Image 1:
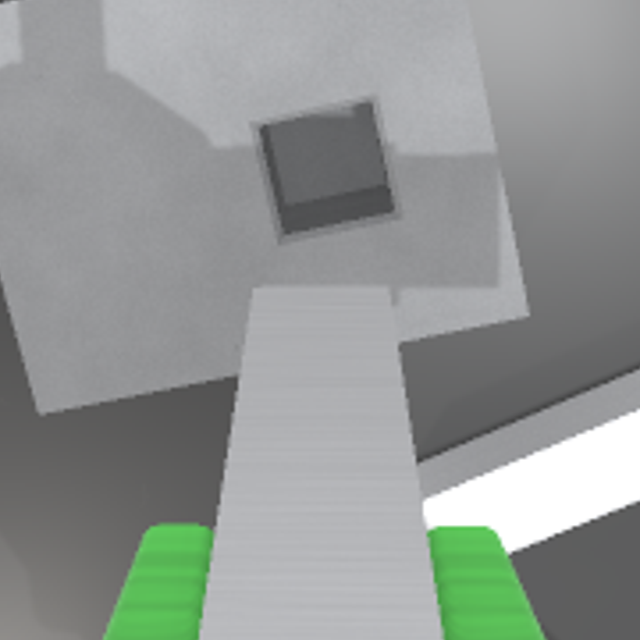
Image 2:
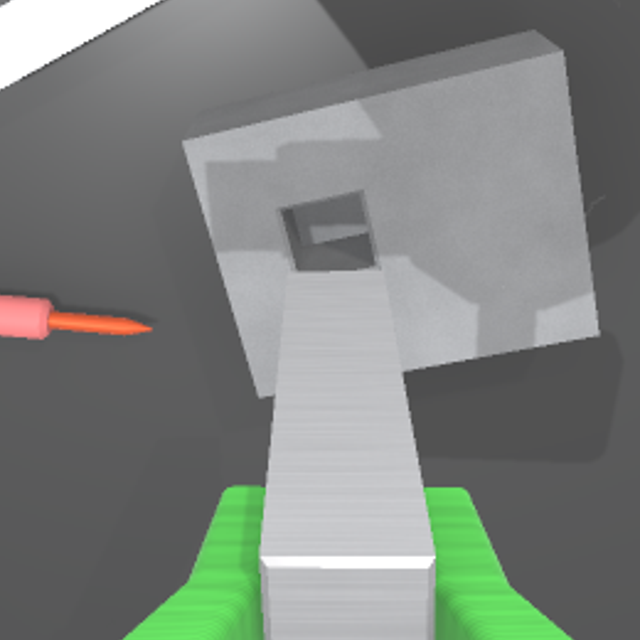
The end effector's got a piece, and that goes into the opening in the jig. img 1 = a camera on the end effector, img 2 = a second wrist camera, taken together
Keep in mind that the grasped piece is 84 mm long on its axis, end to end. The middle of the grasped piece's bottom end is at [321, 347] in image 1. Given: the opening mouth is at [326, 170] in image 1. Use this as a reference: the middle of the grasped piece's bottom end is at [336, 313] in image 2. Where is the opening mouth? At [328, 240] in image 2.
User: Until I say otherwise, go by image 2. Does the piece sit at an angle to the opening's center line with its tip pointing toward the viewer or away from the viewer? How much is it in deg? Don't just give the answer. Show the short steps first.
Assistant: Tip at [336, 313]
50 mm back along its center line: [341, 453]
If it were straight, that would be at [338, 468]
The difference has a component of 14.4 px toward the viewer
At about 5.74 px/mm, that's 14.4 / 5.74 = 2.5 mm
Its rear end leans asin(2.5 / 50) = 3° that way, so its tip points away from the viewer
=> Away, 3 degrees
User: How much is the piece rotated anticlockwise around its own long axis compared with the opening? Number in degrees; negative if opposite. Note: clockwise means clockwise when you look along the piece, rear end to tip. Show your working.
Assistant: Across its tip, its midline runs from [293, 314] to [378, 312]
Matched to the opening, that would run from [295, 321] to [377, 304]
So it's rolled about 11° clockwise
=> -11
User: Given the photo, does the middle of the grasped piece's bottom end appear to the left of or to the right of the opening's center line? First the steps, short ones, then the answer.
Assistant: Tip at [336, 313], opening at [328, 240]
Gap along the axis ≈ 67.4 mm
Pushed straight in, it lands at [334, 199]
Its miss has a component of 5.8 px to the right
Scale that way ≈ 3.71 px/mm
Offset = 5.8 / 3.71 = 1.6 mm
=> Right
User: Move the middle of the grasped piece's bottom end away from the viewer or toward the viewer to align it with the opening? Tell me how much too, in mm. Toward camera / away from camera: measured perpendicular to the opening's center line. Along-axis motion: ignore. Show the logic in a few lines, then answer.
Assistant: Tip at [336, 313], opening at [328, 240]
Gap along the axis ≈ 67.4 mm
Pushed straight in, it lands at [334, 199]
Its miss has a component of 40.8 px toward the viewer
Scale that way ≈ 3.47 px/mm
Offset = 40.8 / 3.47 = 11.8 mm
=> Away, 11.8 mm
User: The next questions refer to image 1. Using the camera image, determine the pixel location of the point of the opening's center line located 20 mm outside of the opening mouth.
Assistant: [328, 192]
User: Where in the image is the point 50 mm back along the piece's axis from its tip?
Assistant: [322, 532]
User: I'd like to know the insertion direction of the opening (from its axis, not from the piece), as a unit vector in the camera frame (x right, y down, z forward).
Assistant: [0.09, -0.21, 0.97]
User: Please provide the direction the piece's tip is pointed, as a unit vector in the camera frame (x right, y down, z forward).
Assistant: [0.09, -0.26, 0.96]
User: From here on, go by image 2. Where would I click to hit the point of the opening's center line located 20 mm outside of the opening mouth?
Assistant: [328, 270]
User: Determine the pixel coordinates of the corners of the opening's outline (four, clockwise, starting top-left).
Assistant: [280, 212], [359, 195], [376, 268], [299, 283]
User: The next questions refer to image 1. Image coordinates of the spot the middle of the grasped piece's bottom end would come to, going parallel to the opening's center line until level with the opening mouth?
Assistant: [318, 231]
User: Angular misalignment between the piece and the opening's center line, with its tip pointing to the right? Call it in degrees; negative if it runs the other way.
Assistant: 0
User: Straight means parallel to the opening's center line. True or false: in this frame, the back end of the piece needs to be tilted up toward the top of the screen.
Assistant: True
